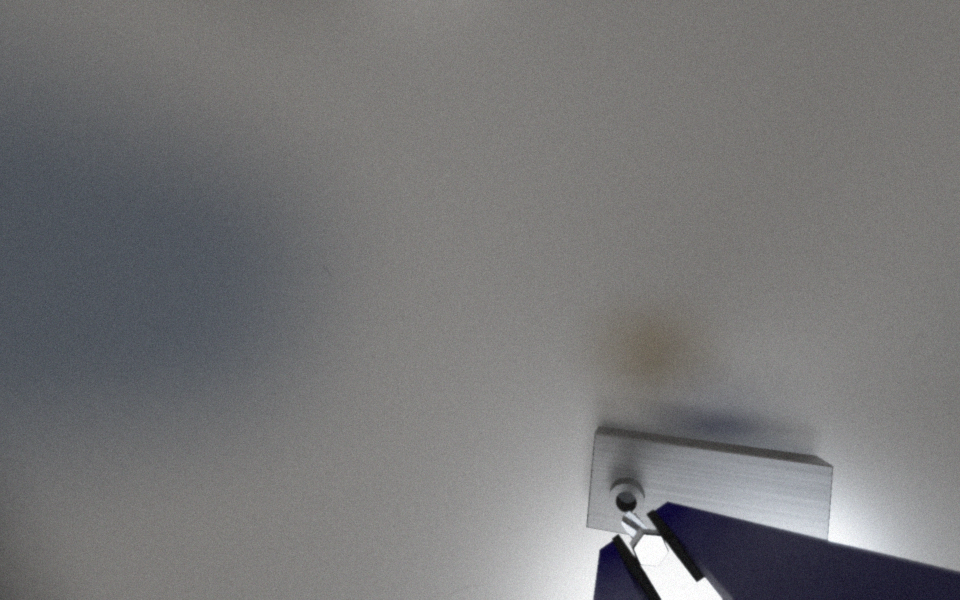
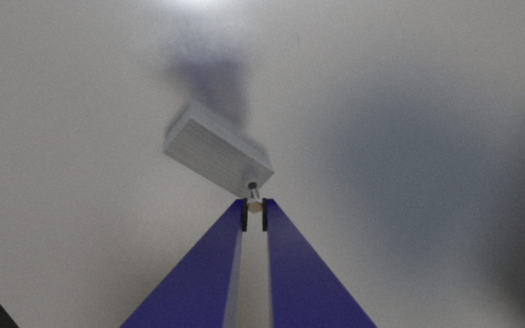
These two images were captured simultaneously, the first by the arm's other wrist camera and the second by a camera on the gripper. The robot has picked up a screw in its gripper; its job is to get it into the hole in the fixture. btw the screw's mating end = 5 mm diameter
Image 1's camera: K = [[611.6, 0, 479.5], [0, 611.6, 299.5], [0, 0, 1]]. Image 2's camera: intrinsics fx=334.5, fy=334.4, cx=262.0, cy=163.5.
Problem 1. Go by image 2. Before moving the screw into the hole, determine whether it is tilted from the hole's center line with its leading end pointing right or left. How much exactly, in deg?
right, 7°
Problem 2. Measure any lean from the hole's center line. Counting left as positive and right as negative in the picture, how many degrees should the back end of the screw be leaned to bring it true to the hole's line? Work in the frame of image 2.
-7°
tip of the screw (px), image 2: (255, 192)
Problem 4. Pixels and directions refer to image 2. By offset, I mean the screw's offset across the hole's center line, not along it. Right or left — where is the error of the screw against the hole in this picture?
Right
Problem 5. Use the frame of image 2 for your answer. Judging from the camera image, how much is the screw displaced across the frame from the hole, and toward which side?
1 mm toward the right
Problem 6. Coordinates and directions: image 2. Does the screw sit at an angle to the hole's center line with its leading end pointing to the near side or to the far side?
far side
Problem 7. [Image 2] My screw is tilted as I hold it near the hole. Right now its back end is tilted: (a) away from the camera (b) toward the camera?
b
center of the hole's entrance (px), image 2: (252, 185)
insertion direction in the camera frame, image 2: [-0.17, -0.52, 0.84]
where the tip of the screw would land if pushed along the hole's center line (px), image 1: (631, 510)
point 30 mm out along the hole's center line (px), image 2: (260, 216)
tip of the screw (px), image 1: (630, 520)
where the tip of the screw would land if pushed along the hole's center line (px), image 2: (252, 182)
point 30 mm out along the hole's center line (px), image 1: (622, 531)
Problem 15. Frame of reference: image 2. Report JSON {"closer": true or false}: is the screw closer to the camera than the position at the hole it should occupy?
{"closer": true}
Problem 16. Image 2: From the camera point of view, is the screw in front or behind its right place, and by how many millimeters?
In front, 3 mm
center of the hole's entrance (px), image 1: (626, 502)
